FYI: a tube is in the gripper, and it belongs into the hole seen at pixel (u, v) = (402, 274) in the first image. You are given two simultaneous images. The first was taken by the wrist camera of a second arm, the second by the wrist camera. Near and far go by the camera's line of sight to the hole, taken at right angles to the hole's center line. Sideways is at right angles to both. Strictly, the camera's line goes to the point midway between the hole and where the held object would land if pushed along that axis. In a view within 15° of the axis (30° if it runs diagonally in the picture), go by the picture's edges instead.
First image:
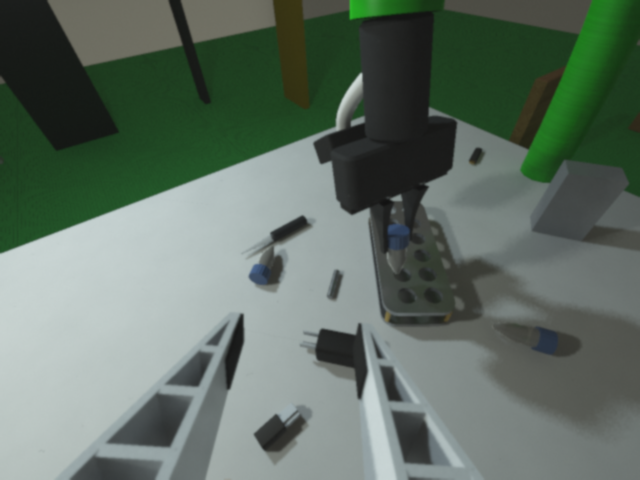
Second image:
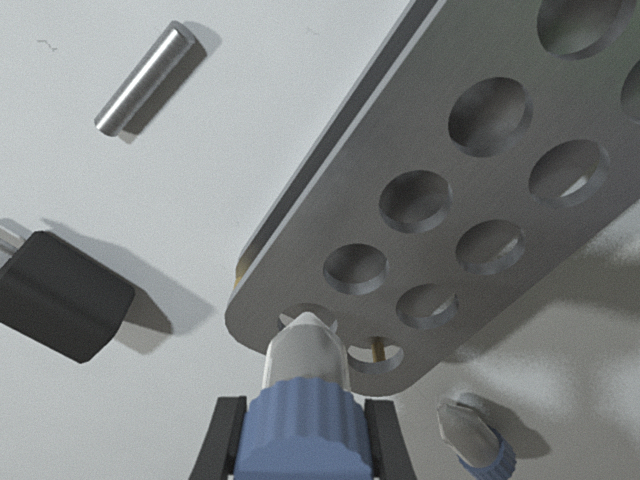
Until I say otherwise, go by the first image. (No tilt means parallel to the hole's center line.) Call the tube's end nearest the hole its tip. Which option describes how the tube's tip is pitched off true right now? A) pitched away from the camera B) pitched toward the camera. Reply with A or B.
B
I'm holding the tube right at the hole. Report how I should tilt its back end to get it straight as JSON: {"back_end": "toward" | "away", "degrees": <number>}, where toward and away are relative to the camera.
{"back_end": "toward", "degrees": 9}
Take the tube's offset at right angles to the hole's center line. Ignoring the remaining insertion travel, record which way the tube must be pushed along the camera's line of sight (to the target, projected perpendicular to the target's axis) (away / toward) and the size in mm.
Away, 12.5 mm
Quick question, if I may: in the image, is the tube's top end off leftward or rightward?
It is off 9° leftward.
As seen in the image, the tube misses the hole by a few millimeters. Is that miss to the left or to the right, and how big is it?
To the left, 5.9 mm
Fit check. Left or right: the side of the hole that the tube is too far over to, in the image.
Left
